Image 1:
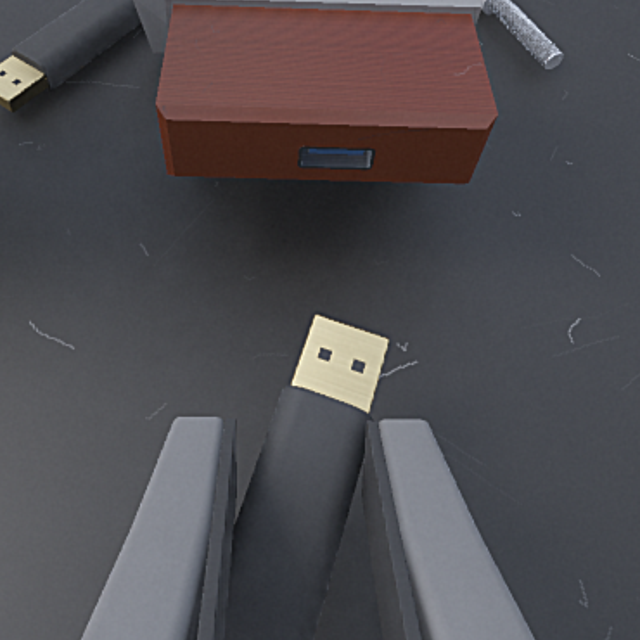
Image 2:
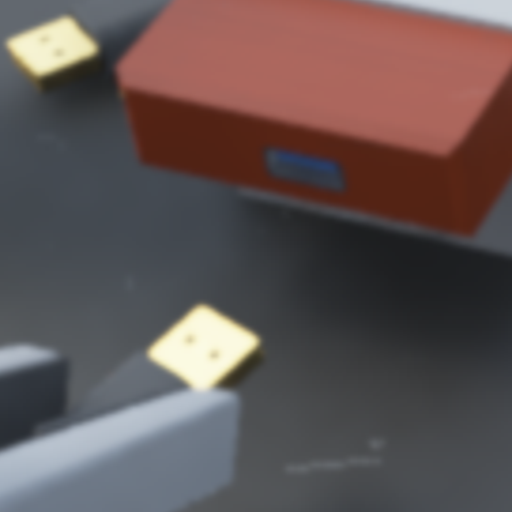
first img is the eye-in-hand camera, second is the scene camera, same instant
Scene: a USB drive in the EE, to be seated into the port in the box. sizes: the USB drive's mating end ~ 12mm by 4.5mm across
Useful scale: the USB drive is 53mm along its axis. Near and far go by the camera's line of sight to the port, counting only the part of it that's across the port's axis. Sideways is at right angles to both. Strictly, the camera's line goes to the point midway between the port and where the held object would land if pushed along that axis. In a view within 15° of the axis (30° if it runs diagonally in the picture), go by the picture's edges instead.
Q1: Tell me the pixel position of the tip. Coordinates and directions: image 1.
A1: (351,330)

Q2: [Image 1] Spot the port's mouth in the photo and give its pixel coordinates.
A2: (336,158)

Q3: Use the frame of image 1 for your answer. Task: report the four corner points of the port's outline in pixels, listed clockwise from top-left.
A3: (302,148), (372,150), (368,167), (300,165)

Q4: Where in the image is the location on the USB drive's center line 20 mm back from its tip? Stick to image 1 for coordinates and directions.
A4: (311,458)

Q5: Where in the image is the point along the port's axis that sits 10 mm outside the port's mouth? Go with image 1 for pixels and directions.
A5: (338,203)

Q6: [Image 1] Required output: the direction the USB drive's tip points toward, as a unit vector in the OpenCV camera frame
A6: [0.34, -0.81, 0.48]

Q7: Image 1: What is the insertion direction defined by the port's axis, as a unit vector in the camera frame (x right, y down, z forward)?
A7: [0.01, -0.79, 0.61]

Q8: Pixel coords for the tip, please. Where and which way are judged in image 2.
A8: (234,332)

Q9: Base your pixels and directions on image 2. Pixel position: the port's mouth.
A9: (304,169)

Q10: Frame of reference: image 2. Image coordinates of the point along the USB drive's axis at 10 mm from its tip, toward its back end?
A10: (185,376)

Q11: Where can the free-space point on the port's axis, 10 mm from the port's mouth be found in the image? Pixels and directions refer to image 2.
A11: (274,210)

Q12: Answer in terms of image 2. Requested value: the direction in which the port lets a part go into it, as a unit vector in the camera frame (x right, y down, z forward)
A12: [0.33, -0.71, 0.62]

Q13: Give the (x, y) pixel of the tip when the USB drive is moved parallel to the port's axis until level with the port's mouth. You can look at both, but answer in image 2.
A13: (322,208)

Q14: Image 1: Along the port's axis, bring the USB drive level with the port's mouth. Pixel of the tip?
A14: (342,183)

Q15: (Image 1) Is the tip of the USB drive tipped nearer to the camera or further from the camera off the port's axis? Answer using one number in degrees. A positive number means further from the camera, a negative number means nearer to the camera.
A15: -5

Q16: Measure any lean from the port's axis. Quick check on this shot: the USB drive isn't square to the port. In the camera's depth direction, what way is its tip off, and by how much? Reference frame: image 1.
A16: Toward the camera, 5°

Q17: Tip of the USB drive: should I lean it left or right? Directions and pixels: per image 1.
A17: Left.

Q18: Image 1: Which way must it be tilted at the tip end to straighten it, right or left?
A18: left

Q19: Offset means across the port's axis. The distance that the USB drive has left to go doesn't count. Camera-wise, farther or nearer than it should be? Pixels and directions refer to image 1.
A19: Farther

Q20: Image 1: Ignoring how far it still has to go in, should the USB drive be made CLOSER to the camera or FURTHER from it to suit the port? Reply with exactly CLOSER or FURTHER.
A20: CLOSER

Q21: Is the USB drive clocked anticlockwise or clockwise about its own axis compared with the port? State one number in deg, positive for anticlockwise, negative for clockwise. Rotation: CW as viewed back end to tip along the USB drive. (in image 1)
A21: 1

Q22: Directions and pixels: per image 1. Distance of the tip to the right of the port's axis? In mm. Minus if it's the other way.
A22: 1

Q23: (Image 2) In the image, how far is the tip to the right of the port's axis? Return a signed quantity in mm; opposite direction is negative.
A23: 6
